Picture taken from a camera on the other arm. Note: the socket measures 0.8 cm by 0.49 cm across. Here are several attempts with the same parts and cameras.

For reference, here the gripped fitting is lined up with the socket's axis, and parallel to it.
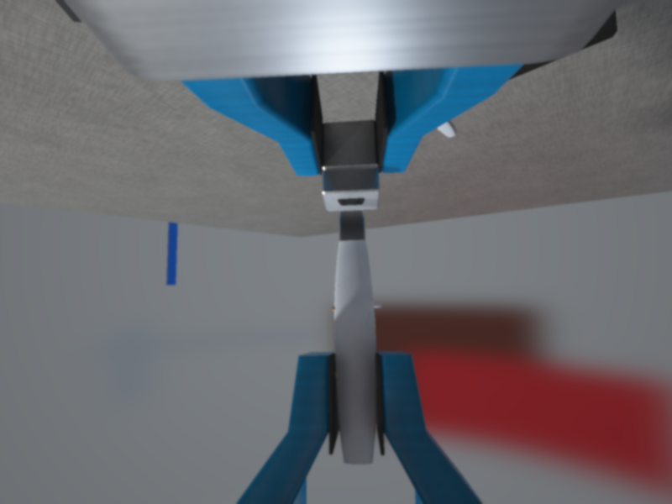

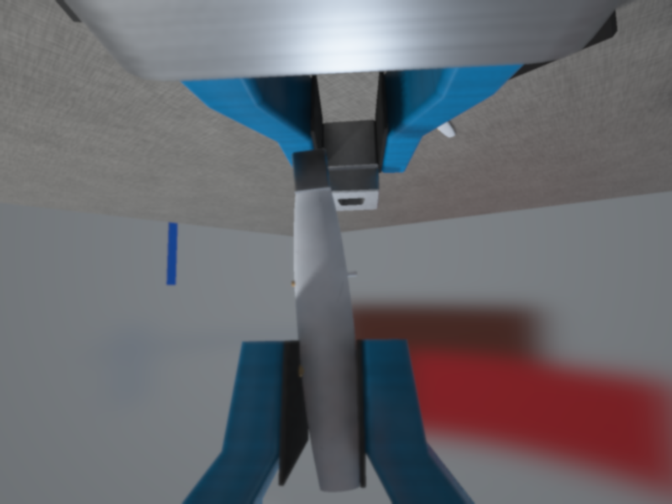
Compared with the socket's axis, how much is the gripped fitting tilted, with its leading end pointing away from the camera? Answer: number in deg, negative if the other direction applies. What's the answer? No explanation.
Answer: -3
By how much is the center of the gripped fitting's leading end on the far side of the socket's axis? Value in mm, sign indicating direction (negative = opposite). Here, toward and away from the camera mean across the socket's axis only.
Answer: -25

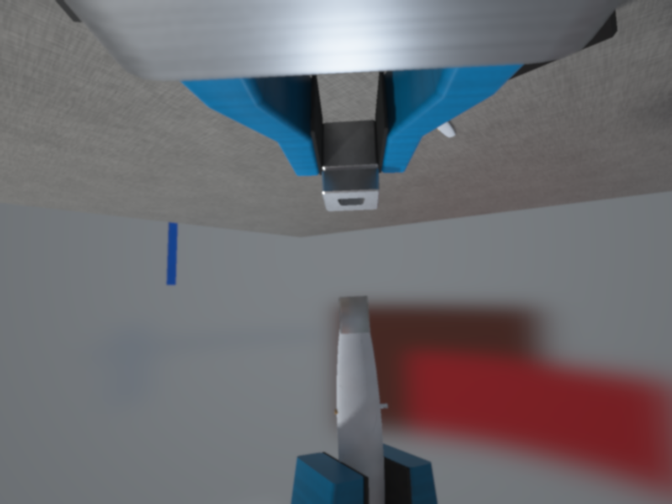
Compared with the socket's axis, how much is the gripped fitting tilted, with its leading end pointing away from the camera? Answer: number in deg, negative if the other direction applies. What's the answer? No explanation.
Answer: -8
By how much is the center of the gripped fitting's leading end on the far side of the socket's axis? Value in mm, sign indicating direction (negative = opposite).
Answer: -4

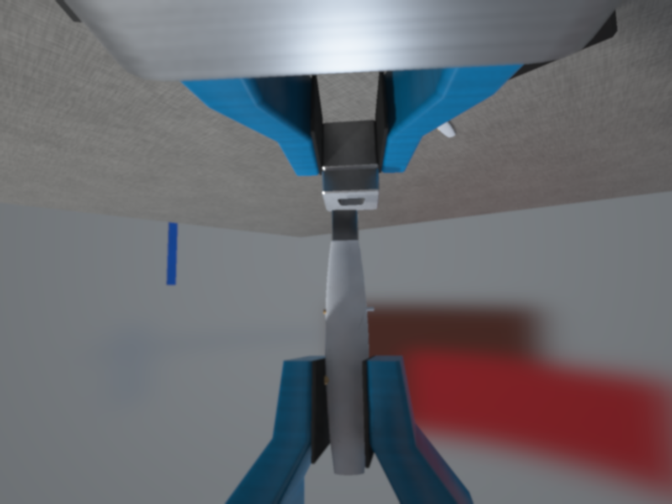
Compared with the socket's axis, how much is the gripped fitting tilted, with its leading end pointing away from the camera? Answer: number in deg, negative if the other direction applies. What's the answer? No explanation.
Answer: 0
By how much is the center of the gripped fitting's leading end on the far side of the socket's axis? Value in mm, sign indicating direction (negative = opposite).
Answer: -3

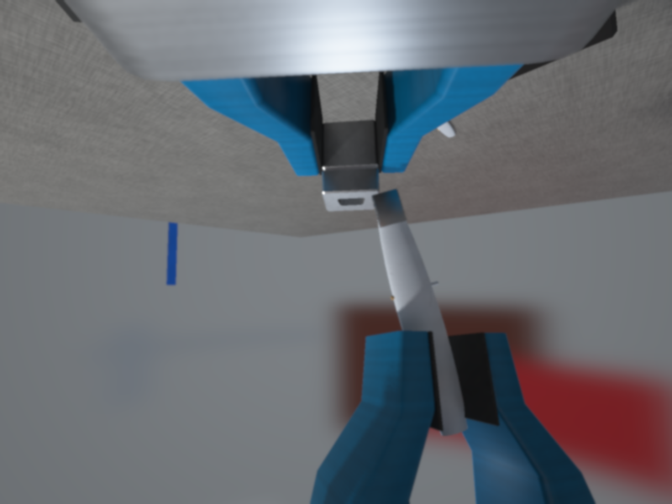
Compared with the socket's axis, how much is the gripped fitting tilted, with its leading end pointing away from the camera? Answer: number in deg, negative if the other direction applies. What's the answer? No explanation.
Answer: -11
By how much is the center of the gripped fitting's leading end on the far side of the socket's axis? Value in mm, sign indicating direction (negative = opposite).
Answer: -6

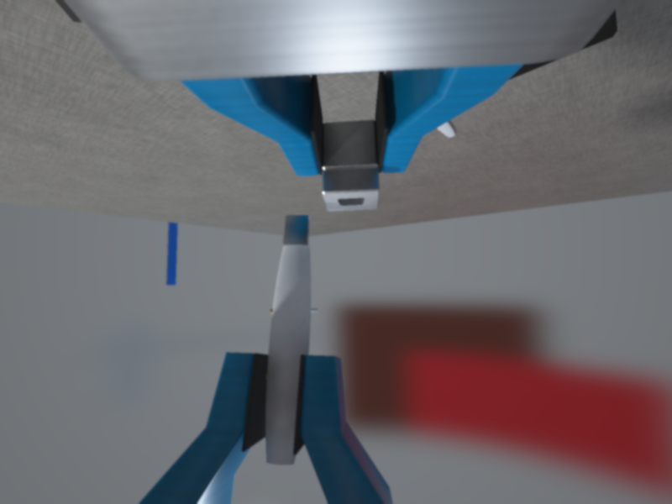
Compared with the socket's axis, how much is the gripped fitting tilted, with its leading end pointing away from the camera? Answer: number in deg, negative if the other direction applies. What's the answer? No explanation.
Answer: 0
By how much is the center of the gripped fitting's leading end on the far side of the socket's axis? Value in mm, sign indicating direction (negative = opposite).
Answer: +2

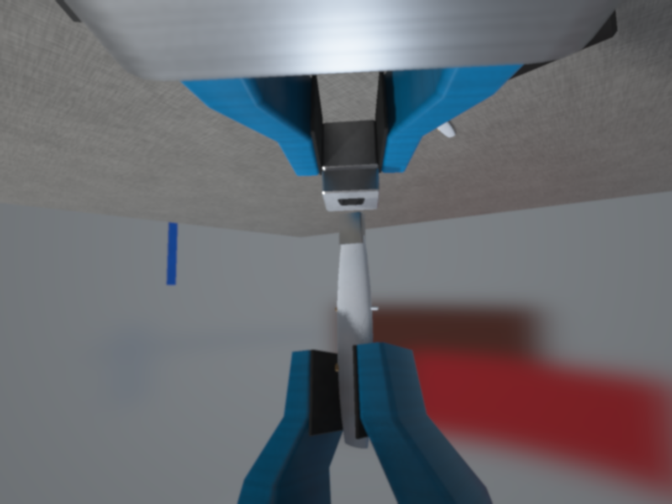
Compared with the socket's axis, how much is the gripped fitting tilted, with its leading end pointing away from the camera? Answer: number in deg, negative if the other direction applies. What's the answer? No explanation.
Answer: -10

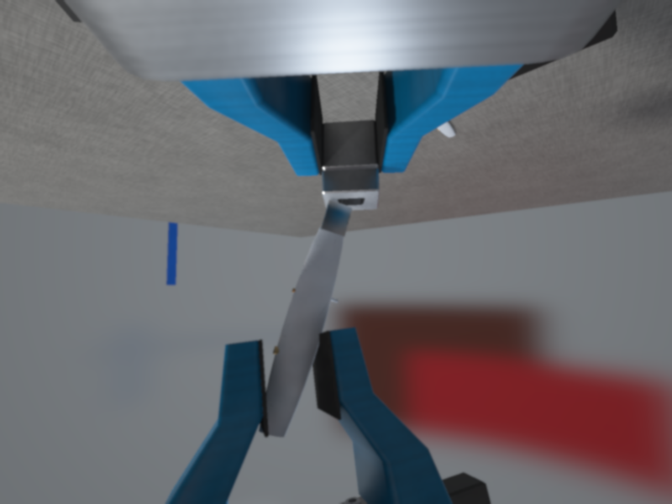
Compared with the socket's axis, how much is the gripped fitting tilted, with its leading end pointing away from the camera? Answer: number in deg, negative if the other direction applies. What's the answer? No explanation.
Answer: -3
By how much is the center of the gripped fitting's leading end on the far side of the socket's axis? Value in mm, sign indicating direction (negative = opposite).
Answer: 0
